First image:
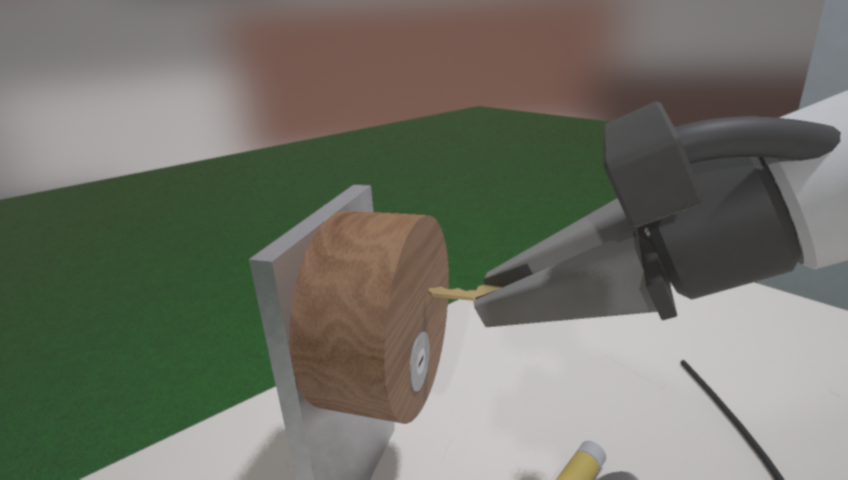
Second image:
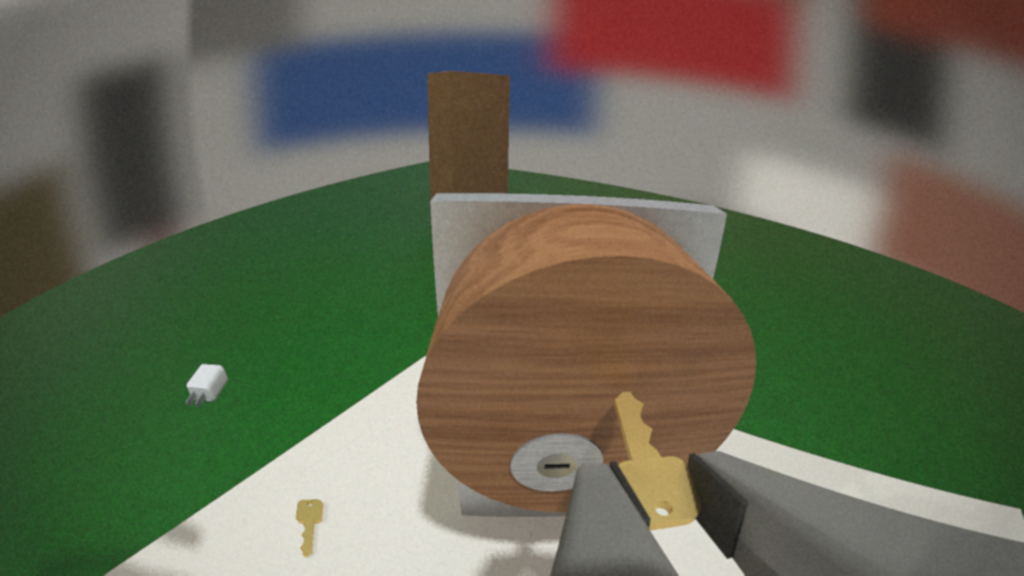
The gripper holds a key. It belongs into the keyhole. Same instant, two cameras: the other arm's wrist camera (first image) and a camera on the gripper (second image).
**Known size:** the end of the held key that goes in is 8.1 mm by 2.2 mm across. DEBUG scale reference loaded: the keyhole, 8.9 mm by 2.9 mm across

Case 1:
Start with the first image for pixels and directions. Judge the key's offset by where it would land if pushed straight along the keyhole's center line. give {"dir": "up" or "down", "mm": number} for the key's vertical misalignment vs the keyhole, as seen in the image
{"dir": "up", "mm": 38.4}

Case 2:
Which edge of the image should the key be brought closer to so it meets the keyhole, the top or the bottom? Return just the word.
bottom
